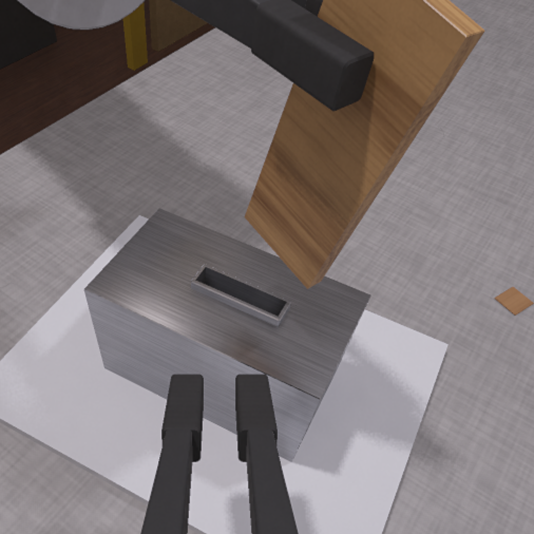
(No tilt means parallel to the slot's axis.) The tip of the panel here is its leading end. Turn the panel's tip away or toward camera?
toward
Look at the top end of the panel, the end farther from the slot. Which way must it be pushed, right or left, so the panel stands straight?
Left
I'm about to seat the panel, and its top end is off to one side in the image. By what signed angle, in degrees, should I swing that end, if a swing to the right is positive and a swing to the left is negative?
-10.4°
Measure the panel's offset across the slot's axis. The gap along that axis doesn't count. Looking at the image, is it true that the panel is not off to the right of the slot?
No
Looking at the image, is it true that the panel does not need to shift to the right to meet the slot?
Yes
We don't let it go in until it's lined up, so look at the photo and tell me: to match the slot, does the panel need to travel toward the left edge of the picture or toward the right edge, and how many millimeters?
Toward the left edge, 12.3 mm
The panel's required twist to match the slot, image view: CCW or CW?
CCW
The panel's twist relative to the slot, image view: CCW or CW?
CW
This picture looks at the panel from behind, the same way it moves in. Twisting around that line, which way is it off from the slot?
Clockwise.
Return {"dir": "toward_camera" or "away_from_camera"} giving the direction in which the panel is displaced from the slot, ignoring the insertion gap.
{"dir": "toward_camera"}
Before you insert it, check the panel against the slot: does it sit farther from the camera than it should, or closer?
Closer
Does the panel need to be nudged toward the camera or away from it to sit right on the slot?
Away from it
